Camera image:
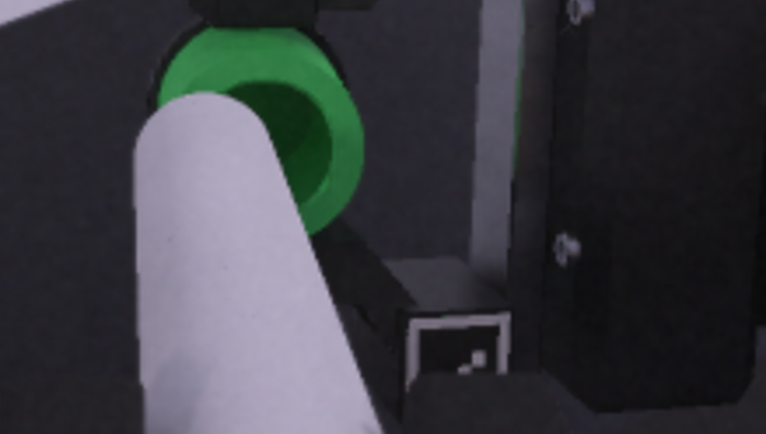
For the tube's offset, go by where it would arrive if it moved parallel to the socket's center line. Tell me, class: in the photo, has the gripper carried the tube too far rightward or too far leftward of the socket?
It has carried it too far leftward.
